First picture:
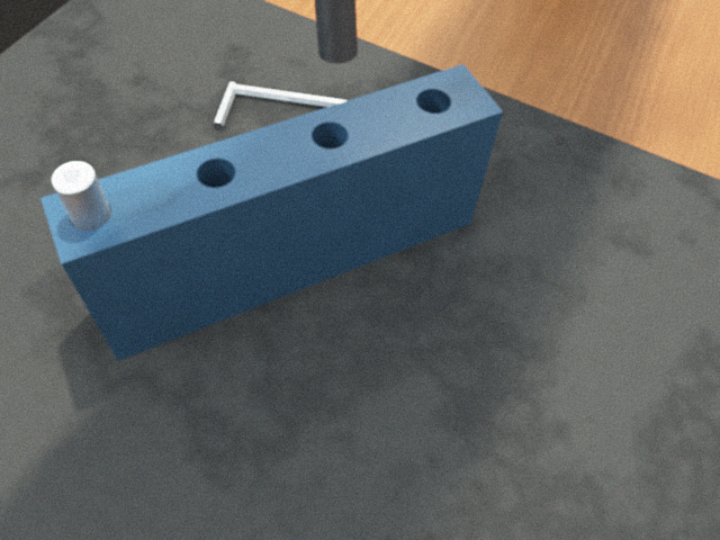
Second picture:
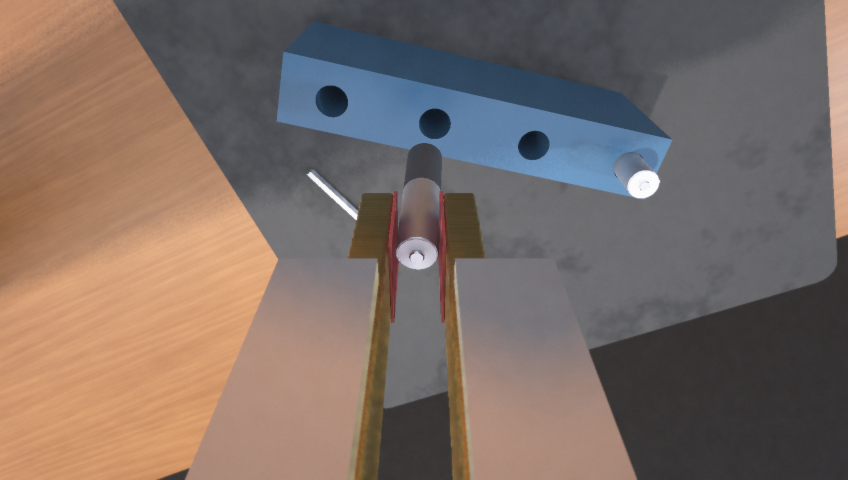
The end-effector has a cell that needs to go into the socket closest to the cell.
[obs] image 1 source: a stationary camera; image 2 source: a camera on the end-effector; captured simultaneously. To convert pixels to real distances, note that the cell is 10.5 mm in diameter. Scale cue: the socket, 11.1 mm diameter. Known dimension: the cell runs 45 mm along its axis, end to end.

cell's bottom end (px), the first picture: (338, 54)
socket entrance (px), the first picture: (330, 135)
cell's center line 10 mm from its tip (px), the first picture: (336, 19)
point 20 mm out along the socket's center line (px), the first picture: (330, 83)
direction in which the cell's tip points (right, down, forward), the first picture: [0.03, 0.67, 0.74]
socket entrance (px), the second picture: (434, 124)
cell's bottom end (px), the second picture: (424, 157)
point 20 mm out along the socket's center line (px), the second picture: (435, 145)
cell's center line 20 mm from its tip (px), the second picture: (421, 196)
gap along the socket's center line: 28 mm
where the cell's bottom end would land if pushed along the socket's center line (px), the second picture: (424, 126)
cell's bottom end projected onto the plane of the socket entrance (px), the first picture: (337, 128)
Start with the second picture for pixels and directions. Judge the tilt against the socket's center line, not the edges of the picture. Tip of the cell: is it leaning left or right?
Right.
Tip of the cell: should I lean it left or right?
Left.
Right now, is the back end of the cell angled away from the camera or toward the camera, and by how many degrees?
Away from the camera, 9 degrees
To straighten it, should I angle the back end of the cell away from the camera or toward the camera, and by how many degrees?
Toward the camera, 9 degrees
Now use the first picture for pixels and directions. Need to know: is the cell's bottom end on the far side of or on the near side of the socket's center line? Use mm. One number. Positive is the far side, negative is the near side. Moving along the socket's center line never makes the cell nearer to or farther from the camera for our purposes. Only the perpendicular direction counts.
3
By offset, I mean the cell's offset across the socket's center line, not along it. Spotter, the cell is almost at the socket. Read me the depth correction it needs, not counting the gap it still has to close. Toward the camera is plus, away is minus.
+3 mm
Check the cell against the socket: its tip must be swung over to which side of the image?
Left
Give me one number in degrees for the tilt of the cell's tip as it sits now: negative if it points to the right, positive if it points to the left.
-4°
